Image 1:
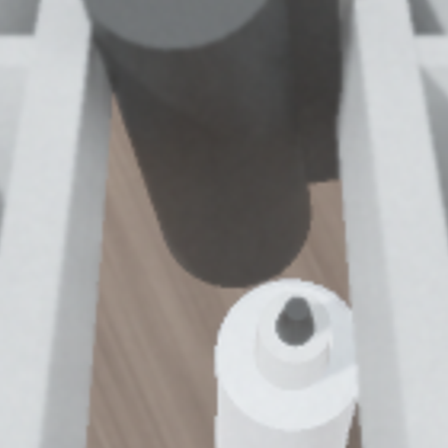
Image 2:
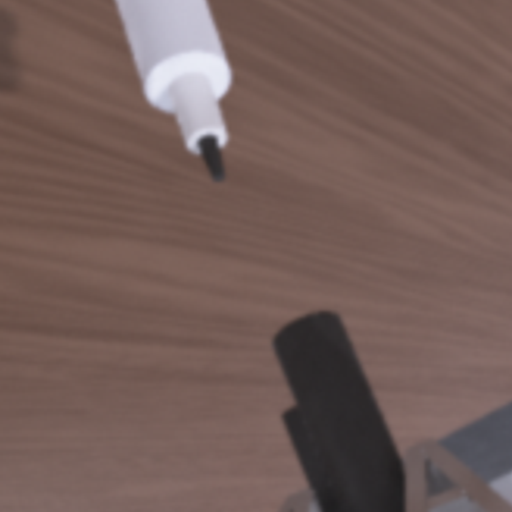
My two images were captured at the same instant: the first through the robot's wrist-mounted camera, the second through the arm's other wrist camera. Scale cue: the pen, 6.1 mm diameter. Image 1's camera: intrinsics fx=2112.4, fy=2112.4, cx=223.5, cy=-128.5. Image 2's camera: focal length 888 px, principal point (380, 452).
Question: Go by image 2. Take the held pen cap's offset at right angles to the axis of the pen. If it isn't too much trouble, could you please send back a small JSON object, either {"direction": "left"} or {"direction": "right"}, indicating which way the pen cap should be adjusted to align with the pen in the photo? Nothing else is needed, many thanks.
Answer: {"direction": "left"}
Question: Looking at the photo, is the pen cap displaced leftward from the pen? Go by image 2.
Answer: No
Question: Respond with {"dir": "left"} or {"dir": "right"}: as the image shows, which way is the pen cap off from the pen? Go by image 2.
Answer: {"dir": "right"}
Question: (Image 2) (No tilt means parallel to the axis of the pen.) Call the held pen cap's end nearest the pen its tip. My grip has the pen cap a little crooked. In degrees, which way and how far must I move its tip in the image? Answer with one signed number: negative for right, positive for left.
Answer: -4°
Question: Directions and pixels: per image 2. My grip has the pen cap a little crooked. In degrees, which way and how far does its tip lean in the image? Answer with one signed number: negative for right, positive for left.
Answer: 4°
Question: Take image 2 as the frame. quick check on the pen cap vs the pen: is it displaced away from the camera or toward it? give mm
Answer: toward the camera, 1.4 mm
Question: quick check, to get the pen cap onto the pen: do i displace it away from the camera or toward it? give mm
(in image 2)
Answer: away from the camera, 1.4 mm
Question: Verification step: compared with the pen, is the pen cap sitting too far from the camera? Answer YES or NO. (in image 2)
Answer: NO
